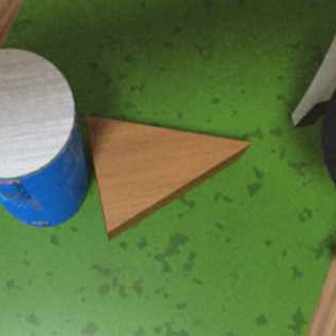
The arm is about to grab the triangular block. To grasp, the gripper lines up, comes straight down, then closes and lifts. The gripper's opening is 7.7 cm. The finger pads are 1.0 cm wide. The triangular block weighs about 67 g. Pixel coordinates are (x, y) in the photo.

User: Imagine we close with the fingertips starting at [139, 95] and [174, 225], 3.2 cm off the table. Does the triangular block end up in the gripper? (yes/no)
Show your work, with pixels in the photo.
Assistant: Way in: clear.
The fingers overlap it by 0.6 cm from their tips.
Width at the pads: 4.3 cm
Once gripped, the pads press on it about 20° from head-on.
Weight: about 67 g
Center of mass: [146, 170], 0.6 cm horizontally from the middle of where it's gripped
The pads can hold that.
Answer: yes
